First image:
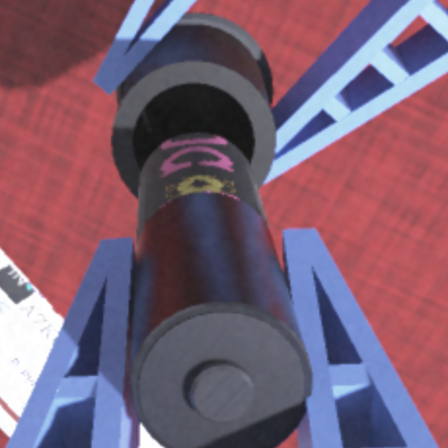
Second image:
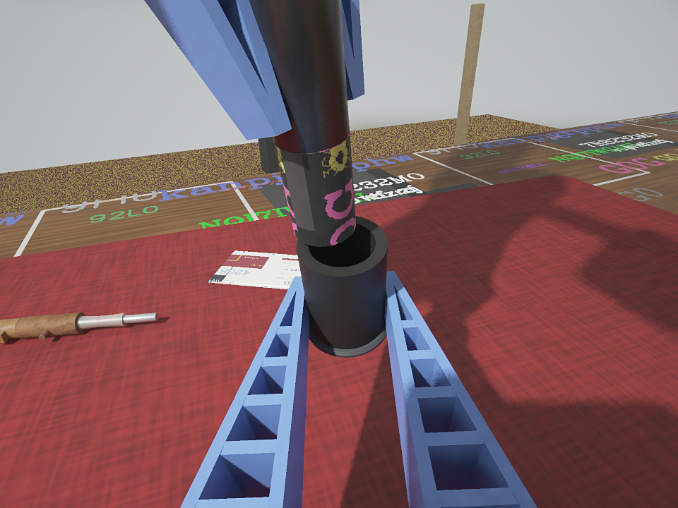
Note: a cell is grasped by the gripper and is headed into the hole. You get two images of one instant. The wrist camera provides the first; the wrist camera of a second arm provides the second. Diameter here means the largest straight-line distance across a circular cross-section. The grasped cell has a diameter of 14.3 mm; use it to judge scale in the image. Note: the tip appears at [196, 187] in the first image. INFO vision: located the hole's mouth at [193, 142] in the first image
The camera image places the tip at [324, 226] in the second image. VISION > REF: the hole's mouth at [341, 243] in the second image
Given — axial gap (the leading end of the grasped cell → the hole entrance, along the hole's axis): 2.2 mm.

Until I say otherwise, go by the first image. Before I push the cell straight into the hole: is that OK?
Not yet. Tilt the cell's rear end 2° to the left, pivoting on its tip. Shift the cell 5 mm toward the viewer. Then guide it straight in.
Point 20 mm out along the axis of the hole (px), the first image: [192, 194]
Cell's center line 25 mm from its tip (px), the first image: [206, 265]
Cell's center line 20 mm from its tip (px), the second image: [313, 147]
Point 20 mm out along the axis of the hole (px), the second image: [336, 164]
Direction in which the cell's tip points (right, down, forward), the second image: [0.08, 0.70, 0.71]
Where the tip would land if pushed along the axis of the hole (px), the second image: [325, 233]
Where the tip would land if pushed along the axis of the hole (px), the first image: [196, 182]
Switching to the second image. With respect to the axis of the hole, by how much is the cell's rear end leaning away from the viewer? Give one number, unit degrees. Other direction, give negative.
-2
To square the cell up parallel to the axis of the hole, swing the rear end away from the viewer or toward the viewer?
Away
